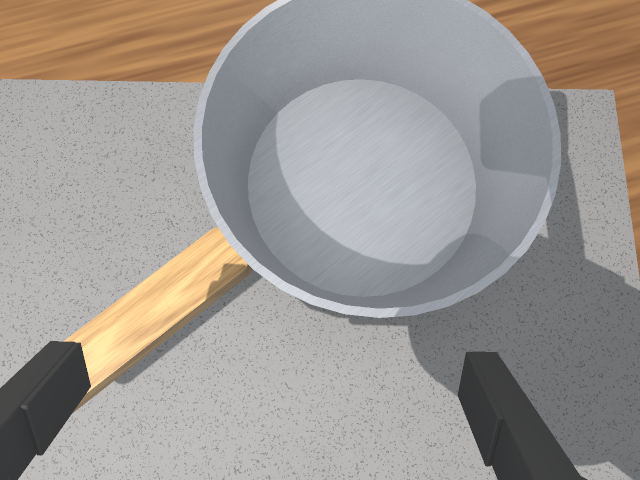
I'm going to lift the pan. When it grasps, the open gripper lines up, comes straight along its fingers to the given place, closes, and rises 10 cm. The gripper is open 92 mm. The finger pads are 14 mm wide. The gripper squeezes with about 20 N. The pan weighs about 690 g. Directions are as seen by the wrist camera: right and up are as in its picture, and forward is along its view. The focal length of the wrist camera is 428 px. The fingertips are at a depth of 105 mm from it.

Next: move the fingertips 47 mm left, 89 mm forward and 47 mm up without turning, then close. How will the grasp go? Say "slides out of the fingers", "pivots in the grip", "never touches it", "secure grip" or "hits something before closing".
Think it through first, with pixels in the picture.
Open fingertips: (90, 203) and (293, 208)
Their height above the table: 49 mm
Way in: clear.
The fingers overlap it by 27 mm from their tips.
Width at the pads: 17 mm
Once gripped, the pads press on it about 20° from head-on.
Weight: about 690 g
Center of mass: (356, 175)
That's more twist than the pads can resist.
Answer: pivots in the grip

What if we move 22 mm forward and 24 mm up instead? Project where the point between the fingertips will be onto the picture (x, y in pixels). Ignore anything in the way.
(282, 265)

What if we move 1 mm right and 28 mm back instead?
(263, 416)

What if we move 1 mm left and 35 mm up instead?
(268, 224)

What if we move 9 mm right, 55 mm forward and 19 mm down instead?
(314, 374)

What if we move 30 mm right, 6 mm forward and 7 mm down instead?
(393, 388)

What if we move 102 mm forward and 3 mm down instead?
(296, 311)

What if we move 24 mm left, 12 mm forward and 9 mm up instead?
(191, 321)

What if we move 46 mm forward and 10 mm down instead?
(287, 359)
